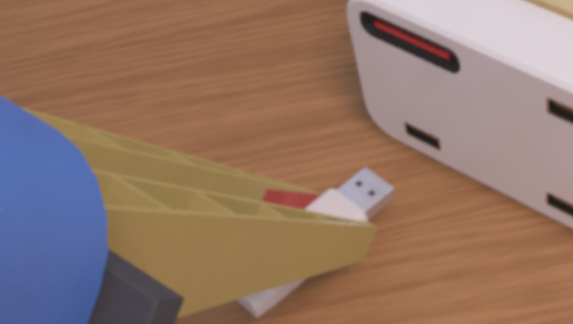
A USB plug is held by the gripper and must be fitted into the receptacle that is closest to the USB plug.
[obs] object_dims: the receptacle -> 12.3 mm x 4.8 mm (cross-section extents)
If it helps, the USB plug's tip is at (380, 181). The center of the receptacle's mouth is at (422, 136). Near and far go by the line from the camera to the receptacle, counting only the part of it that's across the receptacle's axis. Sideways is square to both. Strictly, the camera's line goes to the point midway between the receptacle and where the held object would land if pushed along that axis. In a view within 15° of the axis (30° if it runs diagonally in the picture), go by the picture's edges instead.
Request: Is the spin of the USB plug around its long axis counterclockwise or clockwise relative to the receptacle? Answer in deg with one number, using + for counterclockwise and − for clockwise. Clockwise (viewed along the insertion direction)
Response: 0.0
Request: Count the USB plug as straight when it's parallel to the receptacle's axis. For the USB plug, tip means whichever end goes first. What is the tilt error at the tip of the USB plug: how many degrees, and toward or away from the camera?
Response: 4.3° toward the camera
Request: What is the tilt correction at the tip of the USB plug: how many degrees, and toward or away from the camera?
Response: 4.3° away from the camera
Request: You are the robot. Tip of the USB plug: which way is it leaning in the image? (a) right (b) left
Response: a
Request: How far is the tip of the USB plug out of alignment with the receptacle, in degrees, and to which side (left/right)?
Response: 6.7 degrees, right
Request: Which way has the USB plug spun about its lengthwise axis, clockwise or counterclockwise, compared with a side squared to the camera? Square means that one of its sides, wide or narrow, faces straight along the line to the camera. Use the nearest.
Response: Counterclockwise
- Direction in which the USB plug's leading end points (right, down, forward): [0.68, -0.62, 0.38]
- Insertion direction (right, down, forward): [0.58, -0.69, 0.44]
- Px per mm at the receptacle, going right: 3.4
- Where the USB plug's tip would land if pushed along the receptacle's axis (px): (422, 137)
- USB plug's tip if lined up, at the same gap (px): (380, 180)
